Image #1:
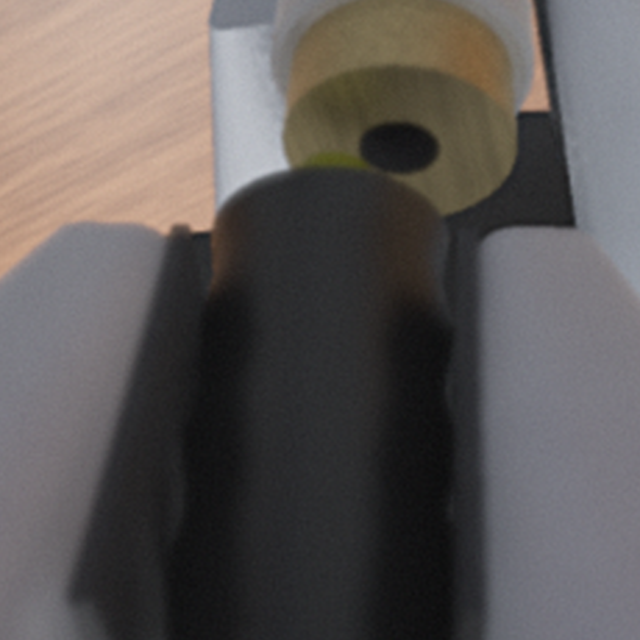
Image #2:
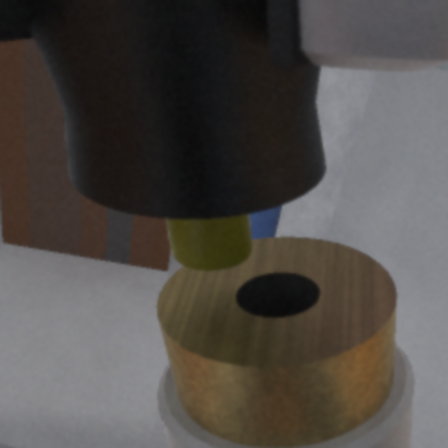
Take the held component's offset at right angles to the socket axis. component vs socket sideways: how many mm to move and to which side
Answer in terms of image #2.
4 mm, right

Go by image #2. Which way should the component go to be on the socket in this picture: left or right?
right

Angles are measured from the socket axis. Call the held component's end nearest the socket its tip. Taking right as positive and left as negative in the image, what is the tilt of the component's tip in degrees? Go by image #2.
-3°

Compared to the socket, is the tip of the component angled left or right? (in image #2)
Left.

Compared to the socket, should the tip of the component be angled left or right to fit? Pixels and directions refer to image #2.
Right.

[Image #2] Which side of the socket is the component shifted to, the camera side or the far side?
The far side, 2 mm.
